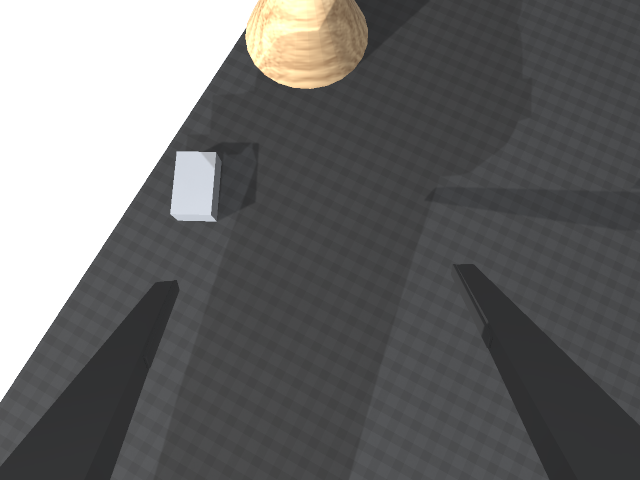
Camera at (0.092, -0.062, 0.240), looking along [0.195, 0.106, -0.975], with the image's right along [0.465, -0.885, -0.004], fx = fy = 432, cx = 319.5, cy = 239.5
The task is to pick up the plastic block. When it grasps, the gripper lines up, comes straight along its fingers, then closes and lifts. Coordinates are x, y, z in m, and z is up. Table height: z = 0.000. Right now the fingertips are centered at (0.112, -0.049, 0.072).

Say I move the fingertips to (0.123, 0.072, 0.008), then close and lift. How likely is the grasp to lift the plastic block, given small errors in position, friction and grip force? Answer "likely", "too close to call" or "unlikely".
likely

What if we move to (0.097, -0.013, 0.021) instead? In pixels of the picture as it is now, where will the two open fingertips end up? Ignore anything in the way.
(136, 290) and (346, 278)

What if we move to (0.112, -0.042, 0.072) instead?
(163, 276) and (435, 261)
